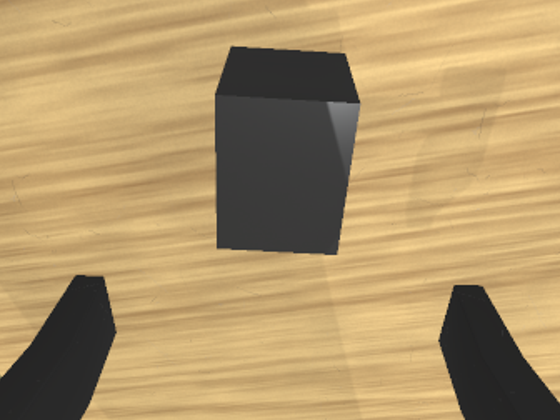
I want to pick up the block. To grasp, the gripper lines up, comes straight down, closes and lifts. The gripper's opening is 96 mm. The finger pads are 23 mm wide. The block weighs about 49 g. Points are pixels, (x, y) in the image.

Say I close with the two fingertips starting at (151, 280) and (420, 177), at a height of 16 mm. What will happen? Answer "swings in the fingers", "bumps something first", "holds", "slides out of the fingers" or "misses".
slides out of the fingers
